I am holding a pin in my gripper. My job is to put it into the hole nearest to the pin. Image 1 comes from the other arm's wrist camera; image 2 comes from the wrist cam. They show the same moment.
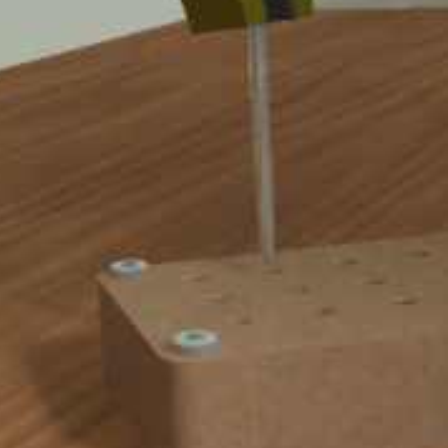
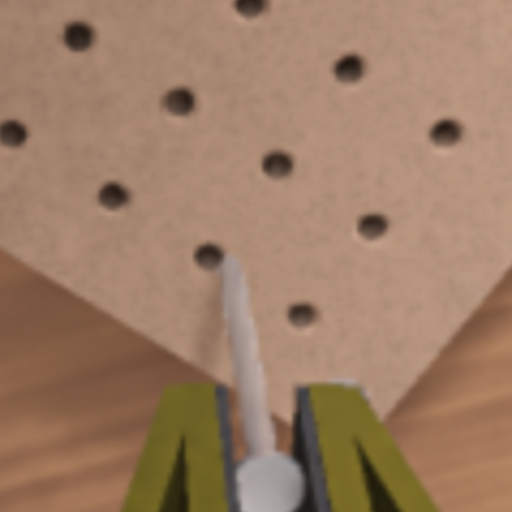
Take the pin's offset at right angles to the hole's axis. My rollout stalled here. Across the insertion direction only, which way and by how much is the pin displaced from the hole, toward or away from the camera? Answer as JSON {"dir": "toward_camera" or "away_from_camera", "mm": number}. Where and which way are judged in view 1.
{"dir": "toward_camera", "mm": 2.2}

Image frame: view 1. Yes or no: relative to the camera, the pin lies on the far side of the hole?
No
